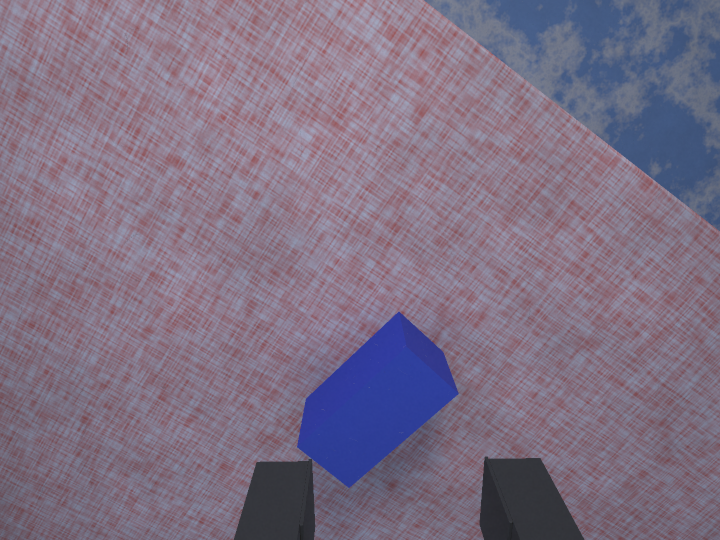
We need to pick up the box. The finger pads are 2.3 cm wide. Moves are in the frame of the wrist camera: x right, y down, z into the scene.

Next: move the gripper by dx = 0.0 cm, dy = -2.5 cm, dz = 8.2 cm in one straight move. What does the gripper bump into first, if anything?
Nothing

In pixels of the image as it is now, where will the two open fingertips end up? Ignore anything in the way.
(330, 352) and (435, 351)

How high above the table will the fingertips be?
5.9 cm

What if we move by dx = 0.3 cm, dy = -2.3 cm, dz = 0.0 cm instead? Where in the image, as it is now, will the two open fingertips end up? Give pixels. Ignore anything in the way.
(324, 409) and (492, 407)

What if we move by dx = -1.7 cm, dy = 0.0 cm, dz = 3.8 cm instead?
(277, 444) and (408, 442)

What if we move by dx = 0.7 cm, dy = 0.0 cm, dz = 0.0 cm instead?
(338, 493) and (506, 490)
